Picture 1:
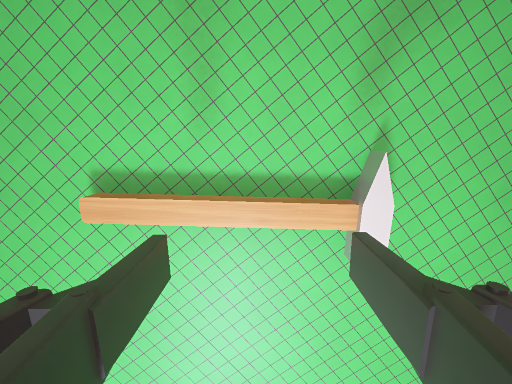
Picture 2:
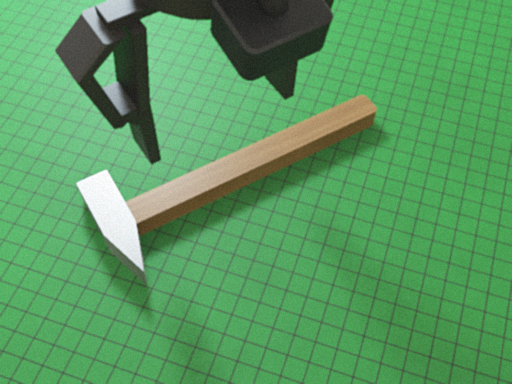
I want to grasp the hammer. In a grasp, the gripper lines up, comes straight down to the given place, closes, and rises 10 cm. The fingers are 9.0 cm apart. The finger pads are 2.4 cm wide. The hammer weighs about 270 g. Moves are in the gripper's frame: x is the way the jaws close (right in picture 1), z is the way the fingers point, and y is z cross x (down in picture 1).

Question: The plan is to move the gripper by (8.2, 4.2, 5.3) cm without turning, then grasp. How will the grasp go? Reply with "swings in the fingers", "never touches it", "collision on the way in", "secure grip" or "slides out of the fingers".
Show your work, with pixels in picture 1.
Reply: Open fingertips: (308, 273) and (427, 271)
Their height above the table: 1.5 cm
Way in: clear.
The fingers overlap it by 0.7 cm from their tips.
Width at the pads: 2.0 cm
Once gripped, the pads press on it head-on.
Weight: about 270 g
Center of mass: (348, 218), 3.6 cm horizontally from the middle of where it's gripped
The pads can hold that.
Answer: secure grip
